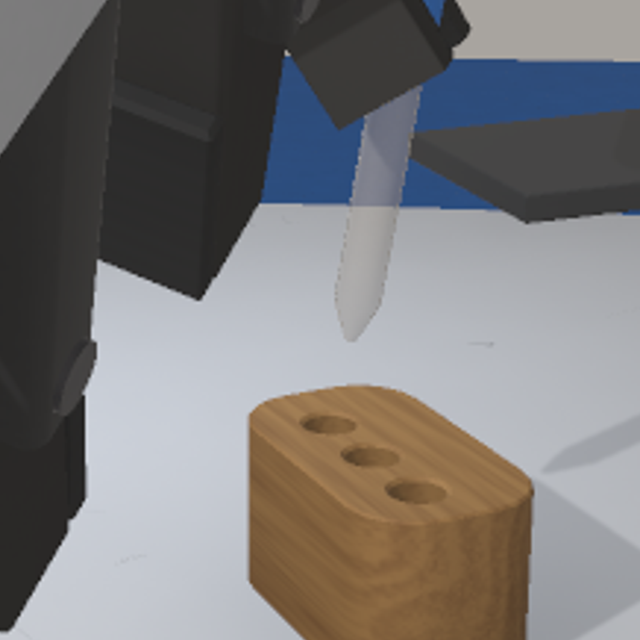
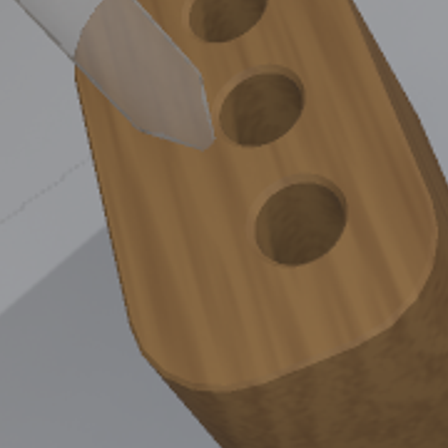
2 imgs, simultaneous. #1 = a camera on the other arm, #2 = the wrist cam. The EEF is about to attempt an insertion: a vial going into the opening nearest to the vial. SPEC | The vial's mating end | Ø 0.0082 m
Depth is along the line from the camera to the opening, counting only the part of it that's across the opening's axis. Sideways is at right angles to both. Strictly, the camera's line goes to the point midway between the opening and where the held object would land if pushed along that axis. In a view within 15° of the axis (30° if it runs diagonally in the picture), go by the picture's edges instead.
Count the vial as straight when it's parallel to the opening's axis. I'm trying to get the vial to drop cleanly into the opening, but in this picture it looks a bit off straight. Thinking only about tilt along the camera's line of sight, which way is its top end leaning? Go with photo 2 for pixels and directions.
Away from the camera
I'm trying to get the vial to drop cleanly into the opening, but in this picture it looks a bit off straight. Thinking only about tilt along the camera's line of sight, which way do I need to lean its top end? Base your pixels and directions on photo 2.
Toward the camera
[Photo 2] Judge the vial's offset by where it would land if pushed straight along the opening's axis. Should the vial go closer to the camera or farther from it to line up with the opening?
Closer
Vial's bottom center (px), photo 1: (350, 339)
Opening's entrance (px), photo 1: (330, 422)
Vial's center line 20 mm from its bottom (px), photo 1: (369, 232)
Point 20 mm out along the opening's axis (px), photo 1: (331, 316)
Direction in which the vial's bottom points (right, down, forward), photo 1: [-0.12, 0.92, 0.38]
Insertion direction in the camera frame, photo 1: [0.03, 0.94, 0.34]
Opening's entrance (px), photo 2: (295, 219)
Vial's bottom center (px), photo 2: (205, 141)
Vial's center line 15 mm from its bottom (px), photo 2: (121, 49)
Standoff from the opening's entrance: 15.4 mm
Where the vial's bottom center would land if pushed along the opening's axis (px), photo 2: (264, 224)
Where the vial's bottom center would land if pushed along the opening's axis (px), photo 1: (349, 421)
